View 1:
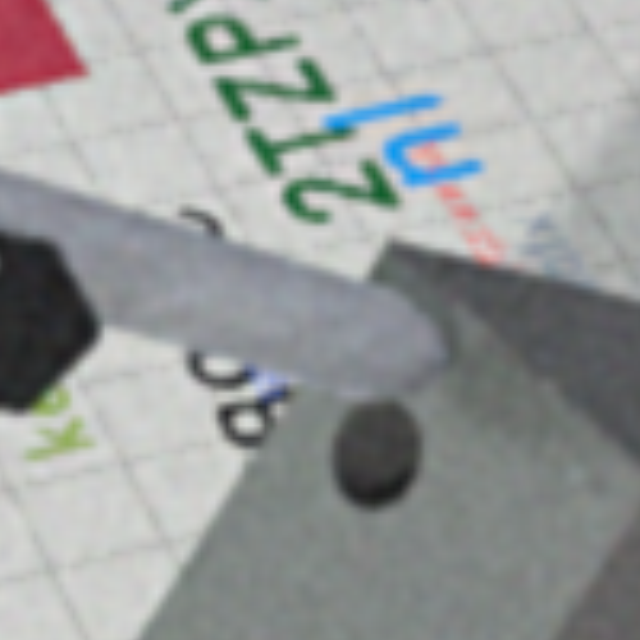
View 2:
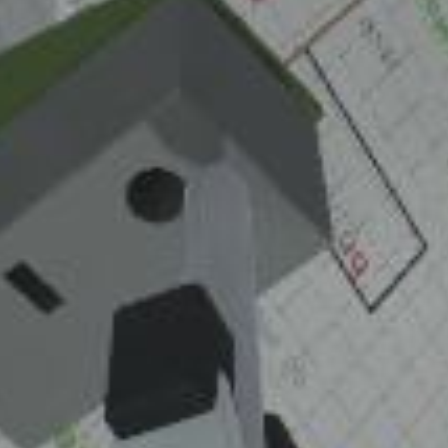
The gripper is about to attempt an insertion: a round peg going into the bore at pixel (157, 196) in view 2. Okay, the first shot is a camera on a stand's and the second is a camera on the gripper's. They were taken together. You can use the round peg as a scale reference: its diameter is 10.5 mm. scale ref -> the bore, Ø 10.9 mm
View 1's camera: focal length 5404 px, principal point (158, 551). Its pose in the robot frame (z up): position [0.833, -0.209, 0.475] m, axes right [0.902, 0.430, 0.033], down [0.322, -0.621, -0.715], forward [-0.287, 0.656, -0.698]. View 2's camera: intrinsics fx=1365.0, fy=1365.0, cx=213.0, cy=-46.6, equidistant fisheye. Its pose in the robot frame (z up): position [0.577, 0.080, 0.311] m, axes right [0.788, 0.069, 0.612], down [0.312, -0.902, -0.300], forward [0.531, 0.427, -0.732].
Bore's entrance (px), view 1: (376, 453)
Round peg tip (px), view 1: (416, 357)
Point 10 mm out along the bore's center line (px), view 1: (310, 440)
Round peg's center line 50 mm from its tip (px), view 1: (63, 251)
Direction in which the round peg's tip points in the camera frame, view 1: [0.64, 0.15, 0.75]
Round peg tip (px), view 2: (216, 180)
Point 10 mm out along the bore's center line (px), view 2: (155, 226)
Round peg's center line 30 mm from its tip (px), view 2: (217, 273)
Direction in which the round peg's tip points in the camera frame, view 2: [-0.01, -0.29, 0.96]
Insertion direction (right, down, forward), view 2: [0.00, -0.34, 0.94]
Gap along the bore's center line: 5.5 mm
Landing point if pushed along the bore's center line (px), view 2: (215, 164)
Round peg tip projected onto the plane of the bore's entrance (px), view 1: (451, 365)

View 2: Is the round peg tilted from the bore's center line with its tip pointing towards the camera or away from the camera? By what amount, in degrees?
Away, 3 deg

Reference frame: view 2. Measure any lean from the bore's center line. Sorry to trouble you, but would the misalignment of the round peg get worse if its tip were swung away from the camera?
Yes

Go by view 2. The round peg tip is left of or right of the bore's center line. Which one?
Right

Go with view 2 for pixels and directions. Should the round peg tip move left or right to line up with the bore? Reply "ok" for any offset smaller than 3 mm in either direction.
Left

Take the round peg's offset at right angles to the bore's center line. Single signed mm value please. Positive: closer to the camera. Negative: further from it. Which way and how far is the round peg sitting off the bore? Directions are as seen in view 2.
6.5

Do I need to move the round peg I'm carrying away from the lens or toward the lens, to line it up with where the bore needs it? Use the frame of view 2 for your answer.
I need to move it away from the lens.

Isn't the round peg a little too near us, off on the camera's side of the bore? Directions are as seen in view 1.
Yes

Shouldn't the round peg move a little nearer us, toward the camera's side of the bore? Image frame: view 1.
No
